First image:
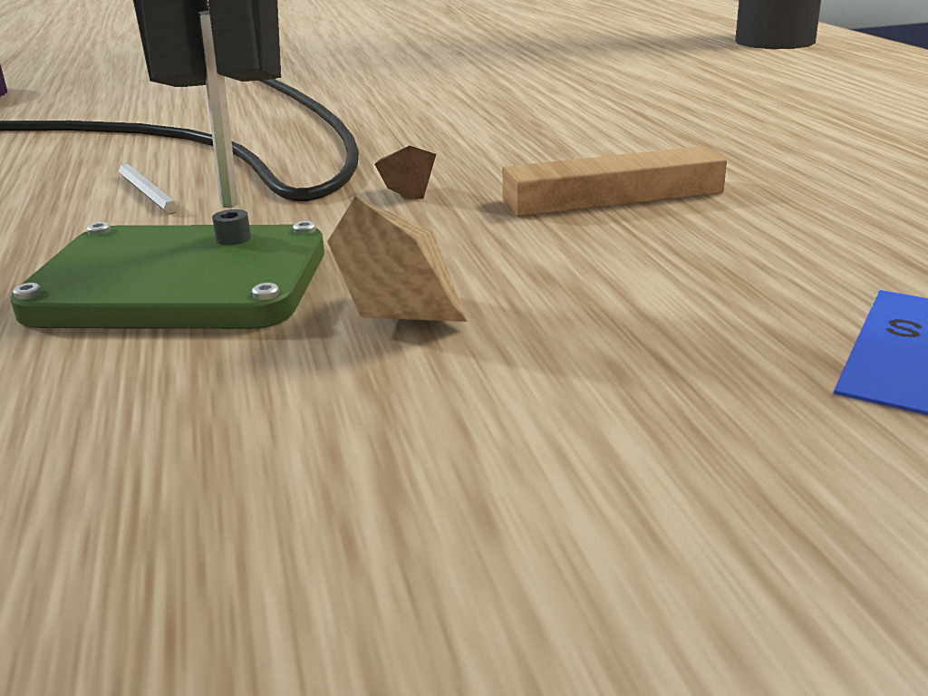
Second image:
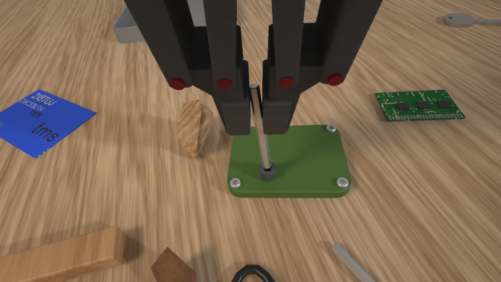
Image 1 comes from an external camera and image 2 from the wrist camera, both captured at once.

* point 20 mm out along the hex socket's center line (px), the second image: (266, 144)
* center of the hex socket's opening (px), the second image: (267, 167)
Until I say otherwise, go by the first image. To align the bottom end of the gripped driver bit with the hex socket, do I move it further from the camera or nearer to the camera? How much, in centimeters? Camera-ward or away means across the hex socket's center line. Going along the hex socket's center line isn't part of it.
nearer, 0.1 cm
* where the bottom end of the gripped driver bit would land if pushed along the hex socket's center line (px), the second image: (267, 169)
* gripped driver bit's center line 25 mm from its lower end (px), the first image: (219, 115)
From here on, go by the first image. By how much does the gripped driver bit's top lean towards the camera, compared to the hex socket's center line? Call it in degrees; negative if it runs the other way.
6
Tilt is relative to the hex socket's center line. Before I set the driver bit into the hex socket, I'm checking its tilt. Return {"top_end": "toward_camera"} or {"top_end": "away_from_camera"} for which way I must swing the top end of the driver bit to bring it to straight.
{"top_end": "away_from_camera"}
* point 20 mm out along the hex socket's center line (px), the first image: (218, 142)
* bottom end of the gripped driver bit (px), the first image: (229, 204)
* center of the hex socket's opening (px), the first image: (229, 215)
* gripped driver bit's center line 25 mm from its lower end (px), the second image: (261, 131)
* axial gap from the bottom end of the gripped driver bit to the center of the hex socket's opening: 0.3 cm
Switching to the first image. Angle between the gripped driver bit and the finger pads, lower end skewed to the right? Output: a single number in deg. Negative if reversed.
-7
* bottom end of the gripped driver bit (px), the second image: (267, 166)
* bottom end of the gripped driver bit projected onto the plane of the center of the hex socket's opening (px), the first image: (230, 214)
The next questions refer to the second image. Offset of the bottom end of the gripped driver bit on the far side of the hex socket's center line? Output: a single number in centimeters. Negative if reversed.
-0.1
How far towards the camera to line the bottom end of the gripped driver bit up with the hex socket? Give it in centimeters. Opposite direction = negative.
-0.1
